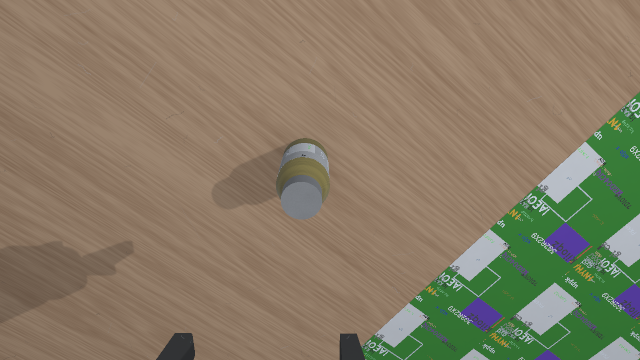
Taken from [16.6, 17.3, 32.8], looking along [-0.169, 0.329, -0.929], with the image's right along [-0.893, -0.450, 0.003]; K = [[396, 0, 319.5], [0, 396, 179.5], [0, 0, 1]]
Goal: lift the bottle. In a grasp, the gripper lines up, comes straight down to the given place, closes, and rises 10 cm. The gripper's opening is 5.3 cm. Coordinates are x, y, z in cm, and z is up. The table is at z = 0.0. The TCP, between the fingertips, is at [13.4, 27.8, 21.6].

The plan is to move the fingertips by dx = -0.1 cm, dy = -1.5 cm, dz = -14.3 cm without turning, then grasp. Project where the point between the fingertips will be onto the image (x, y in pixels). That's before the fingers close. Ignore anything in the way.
[301, 172]

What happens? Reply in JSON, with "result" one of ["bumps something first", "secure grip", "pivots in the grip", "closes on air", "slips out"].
{"result": "slips out"}

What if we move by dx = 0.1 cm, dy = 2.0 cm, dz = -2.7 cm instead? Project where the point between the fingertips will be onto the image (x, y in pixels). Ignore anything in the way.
[252, 328]
